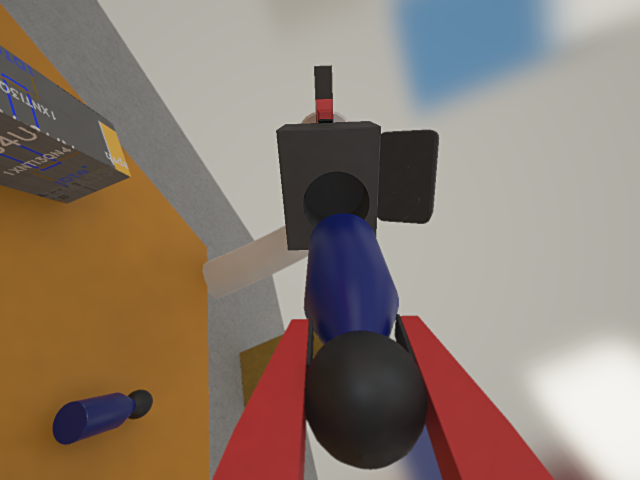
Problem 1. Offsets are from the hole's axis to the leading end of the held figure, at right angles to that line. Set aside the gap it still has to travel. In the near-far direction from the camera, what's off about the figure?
It's too far from the camera.
